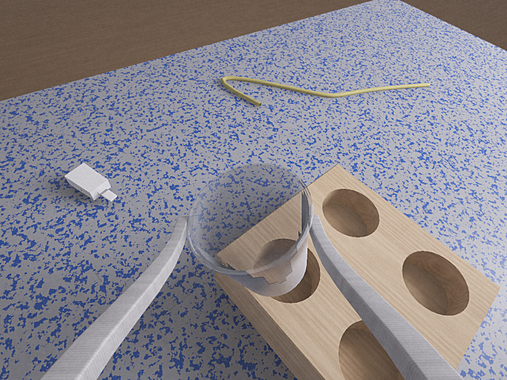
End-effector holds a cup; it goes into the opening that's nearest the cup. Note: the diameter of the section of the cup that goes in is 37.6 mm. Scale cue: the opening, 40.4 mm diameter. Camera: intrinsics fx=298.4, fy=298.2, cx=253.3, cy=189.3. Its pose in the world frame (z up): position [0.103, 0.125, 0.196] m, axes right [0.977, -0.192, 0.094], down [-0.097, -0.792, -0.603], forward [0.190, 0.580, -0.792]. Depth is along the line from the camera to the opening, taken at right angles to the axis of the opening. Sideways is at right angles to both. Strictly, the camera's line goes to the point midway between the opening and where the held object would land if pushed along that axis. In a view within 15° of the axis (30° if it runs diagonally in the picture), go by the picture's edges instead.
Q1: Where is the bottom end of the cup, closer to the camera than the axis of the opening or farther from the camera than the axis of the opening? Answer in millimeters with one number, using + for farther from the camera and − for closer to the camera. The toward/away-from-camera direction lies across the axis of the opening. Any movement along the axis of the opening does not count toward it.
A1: -7.3
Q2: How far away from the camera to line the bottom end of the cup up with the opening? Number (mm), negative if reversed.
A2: 7.3
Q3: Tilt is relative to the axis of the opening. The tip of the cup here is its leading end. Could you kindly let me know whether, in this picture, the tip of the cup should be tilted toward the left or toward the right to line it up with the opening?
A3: The tip should be tilted toward the left.
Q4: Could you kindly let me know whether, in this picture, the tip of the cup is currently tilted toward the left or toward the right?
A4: The tip is tilted toward the right.
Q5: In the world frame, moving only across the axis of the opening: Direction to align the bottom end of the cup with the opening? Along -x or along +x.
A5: +x
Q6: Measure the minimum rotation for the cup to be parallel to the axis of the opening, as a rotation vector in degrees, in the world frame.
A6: [5, 20, 0]
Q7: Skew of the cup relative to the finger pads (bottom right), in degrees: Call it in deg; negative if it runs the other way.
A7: 15.3
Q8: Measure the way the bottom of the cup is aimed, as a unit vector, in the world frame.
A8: [0.34, -0.08, -0.94]
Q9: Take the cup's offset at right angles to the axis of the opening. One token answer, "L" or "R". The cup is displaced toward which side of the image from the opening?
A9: L
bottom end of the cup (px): (272, 262)
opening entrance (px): (287, 268)
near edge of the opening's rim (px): (275, 299)
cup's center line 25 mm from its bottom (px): (261, 241)
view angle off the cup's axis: 26.6°
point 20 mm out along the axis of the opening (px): (293, 254)
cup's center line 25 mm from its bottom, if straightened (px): (279, 240)
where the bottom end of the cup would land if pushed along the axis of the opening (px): (268, 272)
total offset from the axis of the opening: 11.8 mm
